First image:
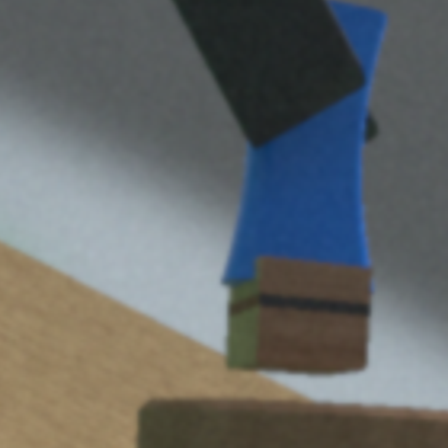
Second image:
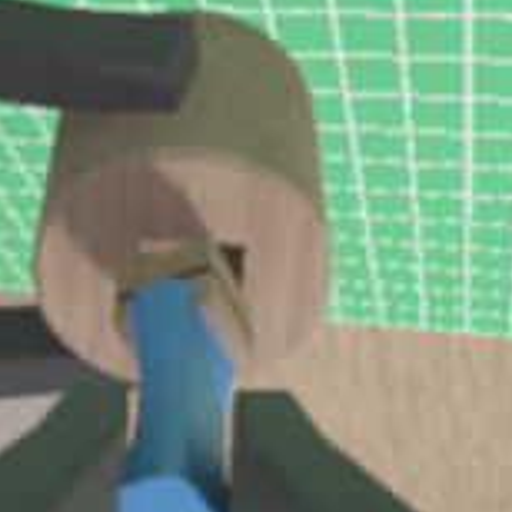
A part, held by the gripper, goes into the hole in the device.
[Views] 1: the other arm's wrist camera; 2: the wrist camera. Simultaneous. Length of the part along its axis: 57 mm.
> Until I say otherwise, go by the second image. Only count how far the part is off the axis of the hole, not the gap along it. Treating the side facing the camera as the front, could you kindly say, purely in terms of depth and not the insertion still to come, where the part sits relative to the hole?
In front of it

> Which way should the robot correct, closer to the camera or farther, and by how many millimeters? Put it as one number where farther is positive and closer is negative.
+4.5 mm

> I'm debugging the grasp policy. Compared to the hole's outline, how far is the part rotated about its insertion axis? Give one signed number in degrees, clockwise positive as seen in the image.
-27.2°

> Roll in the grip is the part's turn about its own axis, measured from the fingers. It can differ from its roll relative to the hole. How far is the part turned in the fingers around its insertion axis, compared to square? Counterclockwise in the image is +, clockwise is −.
27.2°
